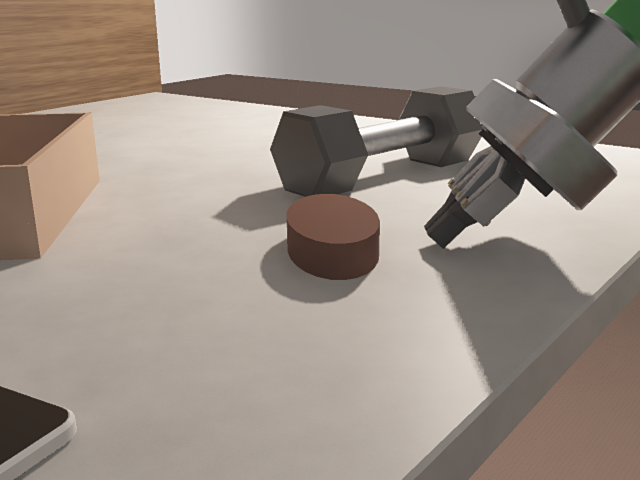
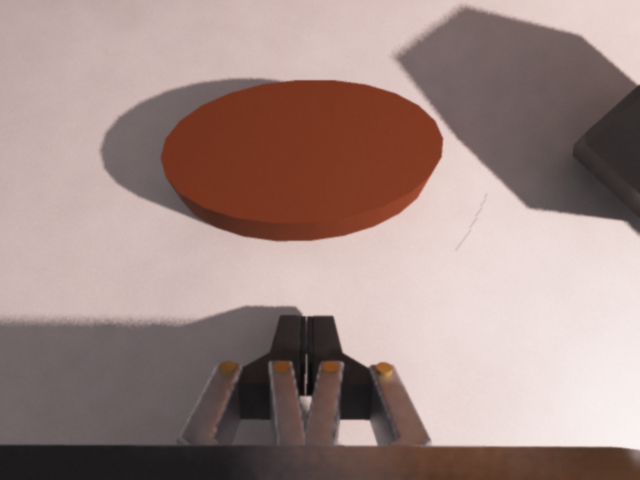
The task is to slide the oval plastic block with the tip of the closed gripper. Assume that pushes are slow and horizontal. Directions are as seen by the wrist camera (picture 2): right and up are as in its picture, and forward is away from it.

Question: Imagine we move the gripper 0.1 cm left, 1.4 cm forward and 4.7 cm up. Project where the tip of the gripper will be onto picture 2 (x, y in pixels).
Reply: [306, 197]

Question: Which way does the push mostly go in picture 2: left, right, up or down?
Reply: up

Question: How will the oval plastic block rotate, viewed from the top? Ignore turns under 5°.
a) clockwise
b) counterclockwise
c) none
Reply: c

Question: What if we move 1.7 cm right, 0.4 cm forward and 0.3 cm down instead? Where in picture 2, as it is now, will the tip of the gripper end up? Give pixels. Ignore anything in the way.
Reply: [356, 338]

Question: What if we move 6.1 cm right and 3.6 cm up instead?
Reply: [484, 227]
